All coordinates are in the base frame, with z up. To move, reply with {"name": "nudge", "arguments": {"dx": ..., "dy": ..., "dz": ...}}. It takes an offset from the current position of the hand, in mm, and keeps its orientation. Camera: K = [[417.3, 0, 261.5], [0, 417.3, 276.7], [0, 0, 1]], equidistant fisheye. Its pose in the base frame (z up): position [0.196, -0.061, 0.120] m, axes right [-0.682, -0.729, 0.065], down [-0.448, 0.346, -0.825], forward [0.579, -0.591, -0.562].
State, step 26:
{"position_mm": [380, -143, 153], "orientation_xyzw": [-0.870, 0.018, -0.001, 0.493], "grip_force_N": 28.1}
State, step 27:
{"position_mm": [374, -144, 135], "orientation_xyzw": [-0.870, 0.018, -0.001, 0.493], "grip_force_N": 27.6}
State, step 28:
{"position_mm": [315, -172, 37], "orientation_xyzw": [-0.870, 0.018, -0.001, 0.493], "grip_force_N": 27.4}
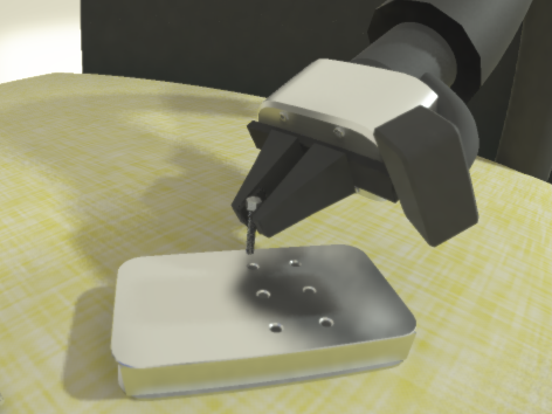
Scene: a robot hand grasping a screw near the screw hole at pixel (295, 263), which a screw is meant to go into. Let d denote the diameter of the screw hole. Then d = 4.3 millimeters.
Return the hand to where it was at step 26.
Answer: {"name": "nudge", "arguments": {"dx": 65, "dy": 29, "dz": 116}}
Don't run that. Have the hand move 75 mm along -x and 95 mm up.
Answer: {"name": "nudge", "arguments": {"dx": -75, "dy": 0, "dz": 95}}
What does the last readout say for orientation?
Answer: [-0.870, 0.018, -0.001, 0.493]
